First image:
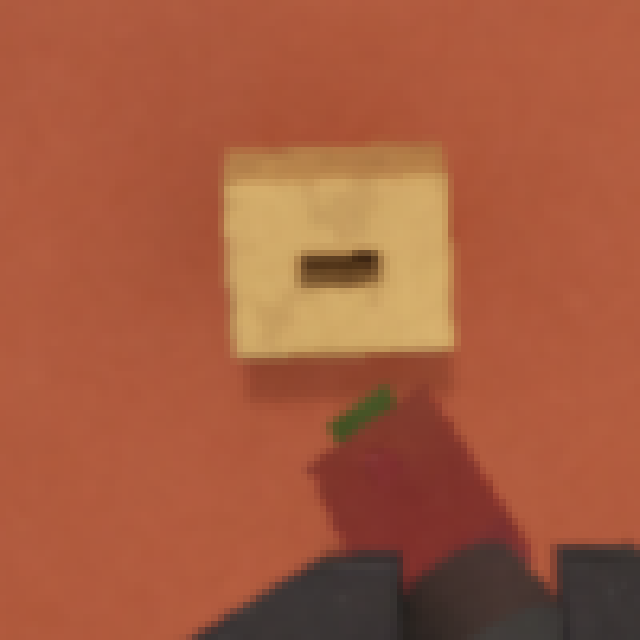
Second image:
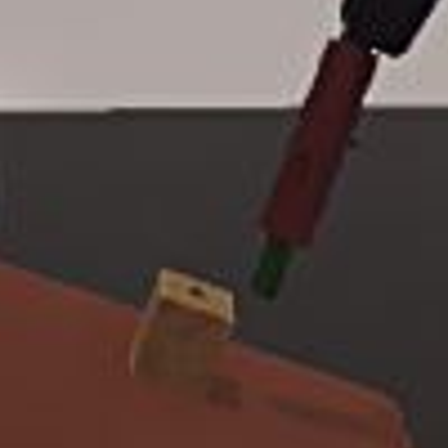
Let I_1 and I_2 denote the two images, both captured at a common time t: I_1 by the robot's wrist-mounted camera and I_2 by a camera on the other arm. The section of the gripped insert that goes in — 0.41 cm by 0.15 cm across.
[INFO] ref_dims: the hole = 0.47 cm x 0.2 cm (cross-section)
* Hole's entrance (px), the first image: [339, 269]
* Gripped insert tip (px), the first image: [362, 414]
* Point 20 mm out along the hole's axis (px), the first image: [341, 349]
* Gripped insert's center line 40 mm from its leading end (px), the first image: [471, 616]
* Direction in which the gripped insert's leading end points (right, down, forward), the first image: [-0.18, -0.34, 0.92]
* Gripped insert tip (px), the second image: [261, 295]
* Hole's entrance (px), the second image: [198, 293]
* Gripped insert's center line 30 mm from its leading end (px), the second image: [342, 78]
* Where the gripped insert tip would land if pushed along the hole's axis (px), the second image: [255, 311]
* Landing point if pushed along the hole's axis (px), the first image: [361, 404]
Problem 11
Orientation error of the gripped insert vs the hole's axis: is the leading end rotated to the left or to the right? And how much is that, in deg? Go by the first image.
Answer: Left, 6°
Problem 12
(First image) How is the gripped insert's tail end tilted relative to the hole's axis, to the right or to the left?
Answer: Right
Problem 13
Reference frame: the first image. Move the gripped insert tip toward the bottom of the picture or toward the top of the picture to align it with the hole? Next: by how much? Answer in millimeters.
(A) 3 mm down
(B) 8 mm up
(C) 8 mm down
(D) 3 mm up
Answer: B
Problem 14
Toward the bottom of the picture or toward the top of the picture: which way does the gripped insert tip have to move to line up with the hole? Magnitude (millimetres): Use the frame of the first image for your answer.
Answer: Up, 8 mm
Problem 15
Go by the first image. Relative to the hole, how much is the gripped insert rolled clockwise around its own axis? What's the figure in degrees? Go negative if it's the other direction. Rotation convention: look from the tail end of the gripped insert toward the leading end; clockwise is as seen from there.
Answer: -31
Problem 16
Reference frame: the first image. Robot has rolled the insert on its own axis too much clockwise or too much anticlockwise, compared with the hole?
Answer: anticlockwise
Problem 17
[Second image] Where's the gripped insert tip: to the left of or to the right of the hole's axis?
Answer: Right
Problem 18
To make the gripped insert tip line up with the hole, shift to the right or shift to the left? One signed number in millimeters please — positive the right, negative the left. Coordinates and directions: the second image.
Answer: -8
